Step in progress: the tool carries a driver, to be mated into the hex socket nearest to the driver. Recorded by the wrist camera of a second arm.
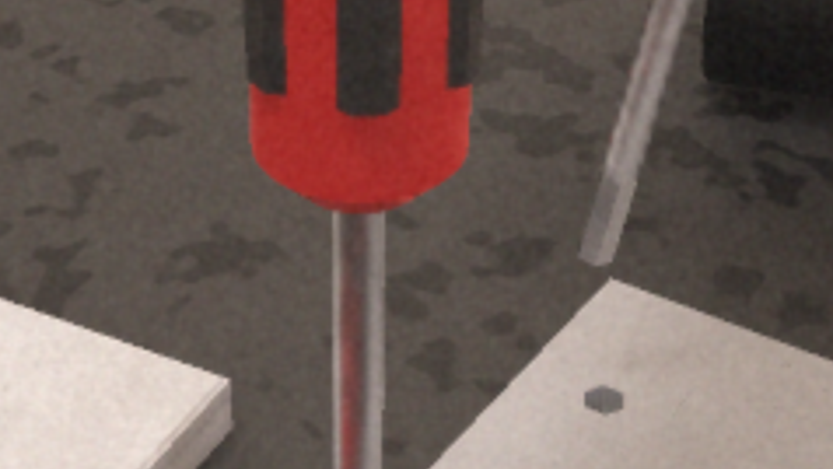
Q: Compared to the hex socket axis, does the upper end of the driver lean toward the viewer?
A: Yes
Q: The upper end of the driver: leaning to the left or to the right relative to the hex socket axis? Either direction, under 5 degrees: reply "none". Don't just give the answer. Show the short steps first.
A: Leading end at (594, 254)
20 mm back along its center line: (647, 81)
If it were straight, that would be at (610, 65)
The difference has a component of 38.6 px to the right
At about 11.88 px/mm, that's 38.6 / 11.88 = 3.2 mm
Its upper end leans asin(3.2 / 20) = 9° that way, so its leading end points to the left
So: Right
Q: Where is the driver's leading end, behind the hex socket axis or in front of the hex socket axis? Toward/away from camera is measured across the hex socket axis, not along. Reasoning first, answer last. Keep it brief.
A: Leading end at (594, 254), hex socket at (604, 399)
Gap along the axis ≈ 15.8 mm
Pushed straight in, it lands at (582, 389)
Its miss has a component of 7.7 px away from the viewer
Scale that way ≈ 6.73 px/mm
Offset = 7.7 / 6.73 = 1.1 mm
So: Behind
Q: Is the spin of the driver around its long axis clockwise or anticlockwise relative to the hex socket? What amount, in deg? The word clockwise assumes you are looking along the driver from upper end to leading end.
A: Unclear from this view: somewhere between 16 degrees clockwise and 19 degrees anticlockwise. A closer look or another angle would help.
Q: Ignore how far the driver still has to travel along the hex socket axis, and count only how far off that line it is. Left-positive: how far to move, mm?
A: -2.1 mm
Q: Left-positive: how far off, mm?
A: 2.1 mm
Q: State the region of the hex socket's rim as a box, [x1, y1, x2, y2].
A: [584, 385, 624, 413]
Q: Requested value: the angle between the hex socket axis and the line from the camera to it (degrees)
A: 50 degrees
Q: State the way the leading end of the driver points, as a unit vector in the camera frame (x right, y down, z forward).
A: [-0.14, 0.75, 0.64]
